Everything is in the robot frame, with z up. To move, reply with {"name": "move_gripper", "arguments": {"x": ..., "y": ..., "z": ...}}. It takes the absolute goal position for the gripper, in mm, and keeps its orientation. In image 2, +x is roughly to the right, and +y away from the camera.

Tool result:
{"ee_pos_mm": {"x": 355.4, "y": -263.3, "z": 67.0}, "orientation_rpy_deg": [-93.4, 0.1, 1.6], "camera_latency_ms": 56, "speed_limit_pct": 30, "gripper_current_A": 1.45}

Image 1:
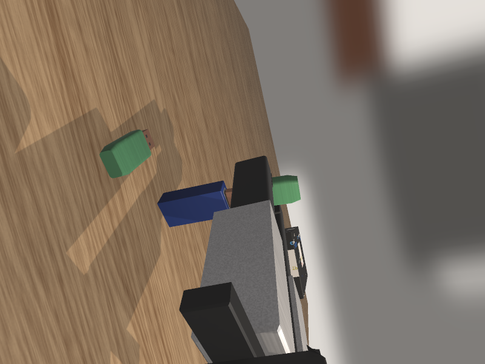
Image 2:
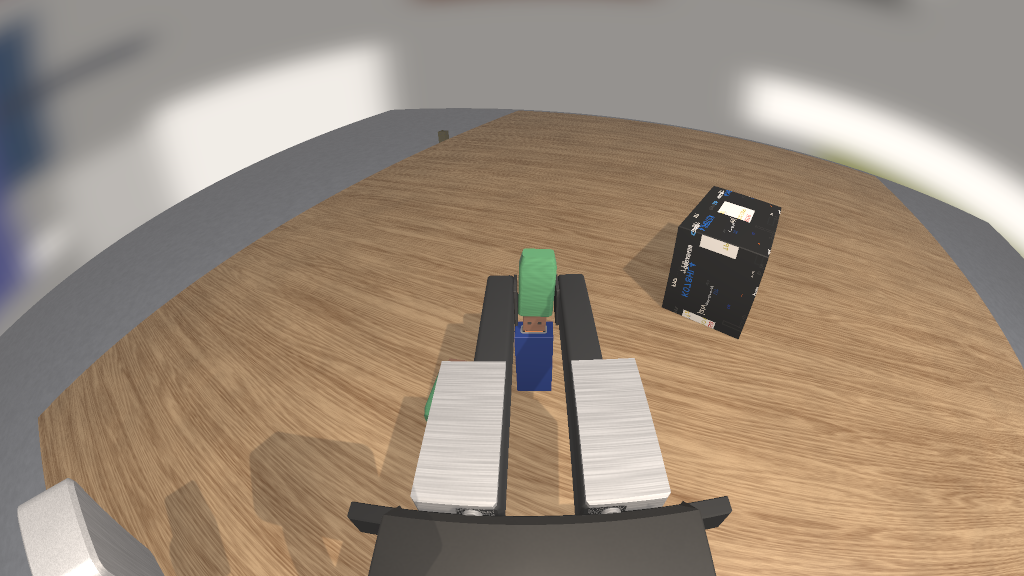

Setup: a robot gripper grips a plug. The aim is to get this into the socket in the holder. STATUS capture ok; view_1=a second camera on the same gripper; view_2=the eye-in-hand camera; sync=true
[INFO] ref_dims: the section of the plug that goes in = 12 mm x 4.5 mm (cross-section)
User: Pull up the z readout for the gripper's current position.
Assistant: 67.0
